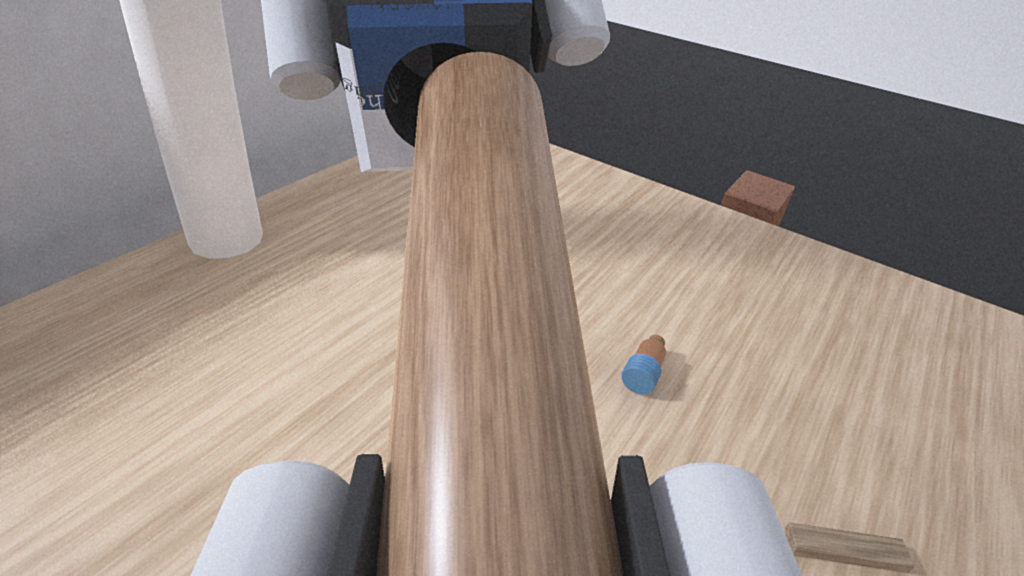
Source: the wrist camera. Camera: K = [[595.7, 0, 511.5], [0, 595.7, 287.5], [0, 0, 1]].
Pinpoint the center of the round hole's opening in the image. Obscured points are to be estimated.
[445, 103]
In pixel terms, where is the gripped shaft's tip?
[480, 111]
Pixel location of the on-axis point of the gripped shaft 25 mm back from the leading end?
[484, 207]
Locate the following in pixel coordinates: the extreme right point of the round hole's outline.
[506, 99]
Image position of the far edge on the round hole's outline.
[450, 155]
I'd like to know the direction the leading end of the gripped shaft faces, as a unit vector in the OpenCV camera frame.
[-0.06, -0.74, 0.67]
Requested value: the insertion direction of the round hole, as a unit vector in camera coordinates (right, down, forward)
[-0.09, -0.72, 0.69]
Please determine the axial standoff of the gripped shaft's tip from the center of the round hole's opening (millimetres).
3.1
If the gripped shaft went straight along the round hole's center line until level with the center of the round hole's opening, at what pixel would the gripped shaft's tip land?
[479, 102]
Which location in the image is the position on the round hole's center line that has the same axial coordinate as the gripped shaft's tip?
[446, 112]
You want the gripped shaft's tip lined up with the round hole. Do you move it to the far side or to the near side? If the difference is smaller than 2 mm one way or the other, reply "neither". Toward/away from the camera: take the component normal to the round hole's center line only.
neither
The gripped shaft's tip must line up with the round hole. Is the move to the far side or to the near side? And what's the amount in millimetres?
0.1 mm to the near side
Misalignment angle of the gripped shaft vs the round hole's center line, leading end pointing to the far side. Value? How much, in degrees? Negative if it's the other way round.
-1
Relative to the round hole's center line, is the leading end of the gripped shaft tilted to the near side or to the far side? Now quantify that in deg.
1° to the near side
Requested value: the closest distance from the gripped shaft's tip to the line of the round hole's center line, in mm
5.8
